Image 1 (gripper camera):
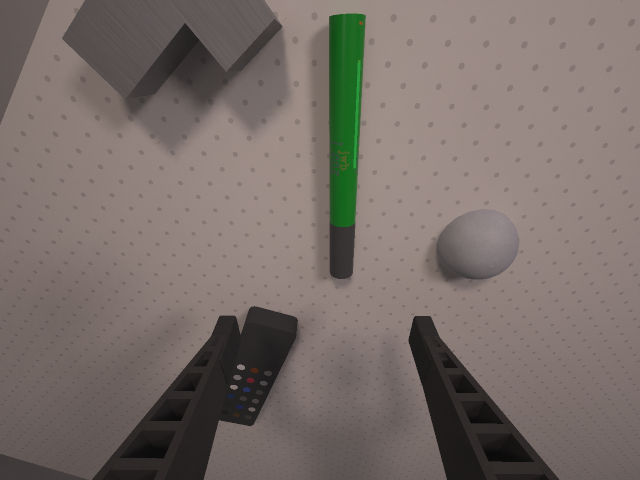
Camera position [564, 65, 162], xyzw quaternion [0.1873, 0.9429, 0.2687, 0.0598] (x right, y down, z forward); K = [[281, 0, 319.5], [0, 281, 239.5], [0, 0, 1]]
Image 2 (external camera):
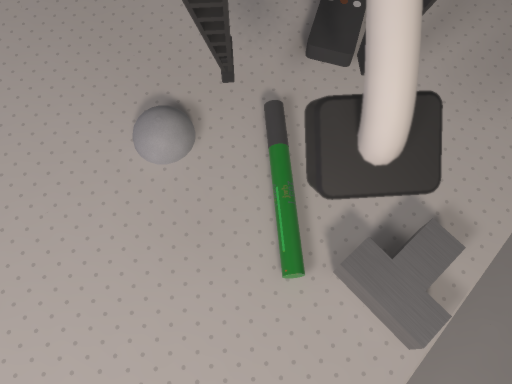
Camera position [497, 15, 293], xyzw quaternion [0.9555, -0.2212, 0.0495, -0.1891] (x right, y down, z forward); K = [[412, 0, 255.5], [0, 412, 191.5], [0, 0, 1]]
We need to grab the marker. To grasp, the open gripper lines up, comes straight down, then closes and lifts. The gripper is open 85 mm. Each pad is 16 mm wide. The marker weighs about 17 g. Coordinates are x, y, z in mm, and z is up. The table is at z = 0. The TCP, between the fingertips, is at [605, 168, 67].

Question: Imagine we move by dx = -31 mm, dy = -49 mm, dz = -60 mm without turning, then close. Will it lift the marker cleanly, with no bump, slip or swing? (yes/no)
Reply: yes

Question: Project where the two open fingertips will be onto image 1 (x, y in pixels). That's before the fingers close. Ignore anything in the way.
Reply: [268, 176] and [417, 175]

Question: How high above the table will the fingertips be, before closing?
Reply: 8 mm

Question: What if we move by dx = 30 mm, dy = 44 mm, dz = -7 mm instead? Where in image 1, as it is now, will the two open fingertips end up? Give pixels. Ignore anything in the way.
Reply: [237, 376] and [375, 377]

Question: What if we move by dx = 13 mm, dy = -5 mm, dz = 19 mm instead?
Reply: [196, 361] and [389, 362]
